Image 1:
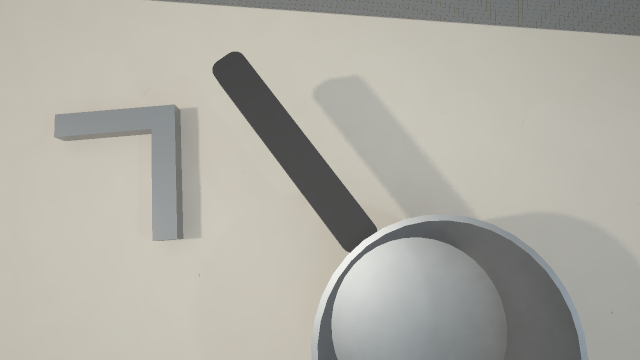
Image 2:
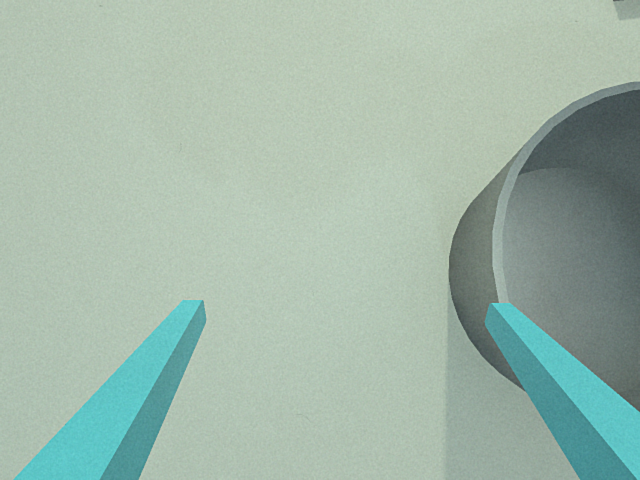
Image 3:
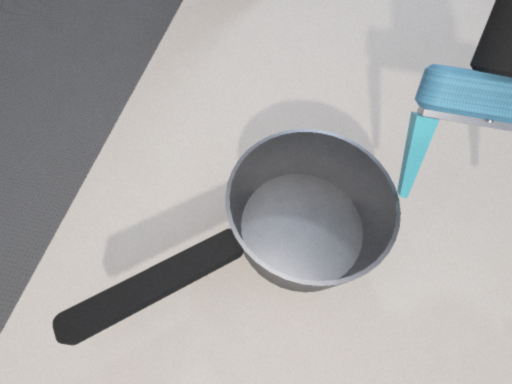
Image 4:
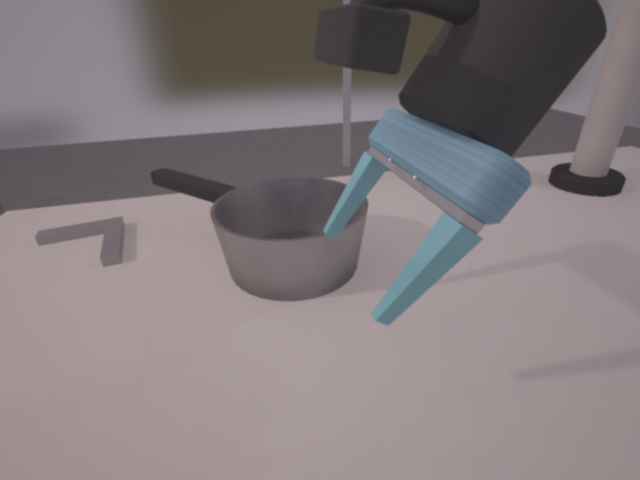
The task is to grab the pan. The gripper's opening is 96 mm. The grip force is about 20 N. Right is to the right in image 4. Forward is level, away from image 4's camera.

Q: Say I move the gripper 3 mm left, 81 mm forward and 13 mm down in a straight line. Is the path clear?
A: No.
